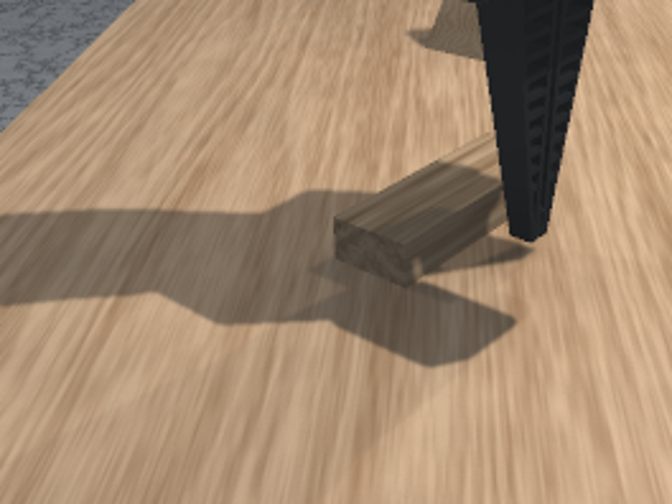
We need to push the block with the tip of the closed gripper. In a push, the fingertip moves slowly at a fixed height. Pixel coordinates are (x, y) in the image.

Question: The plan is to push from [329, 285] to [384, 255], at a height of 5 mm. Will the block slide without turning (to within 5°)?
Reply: Yes
